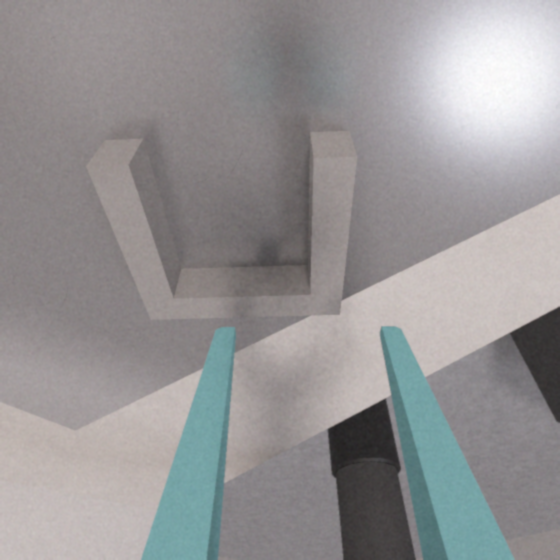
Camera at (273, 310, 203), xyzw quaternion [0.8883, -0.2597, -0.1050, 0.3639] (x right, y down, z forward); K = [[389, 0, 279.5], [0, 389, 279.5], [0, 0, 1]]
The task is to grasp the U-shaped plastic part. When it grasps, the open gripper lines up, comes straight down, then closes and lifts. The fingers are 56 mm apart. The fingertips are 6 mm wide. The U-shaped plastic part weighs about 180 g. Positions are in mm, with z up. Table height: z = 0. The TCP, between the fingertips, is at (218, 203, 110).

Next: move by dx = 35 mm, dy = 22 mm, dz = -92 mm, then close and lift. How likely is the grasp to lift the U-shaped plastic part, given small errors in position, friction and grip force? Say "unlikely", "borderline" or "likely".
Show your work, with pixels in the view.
Open fingertips: (280, 133) and (395, 132)
Their height above the table: 18 mm
Way in: clear.
Between the pads: nothing. They close 4 mm to the side of it.
Answer: unlikely
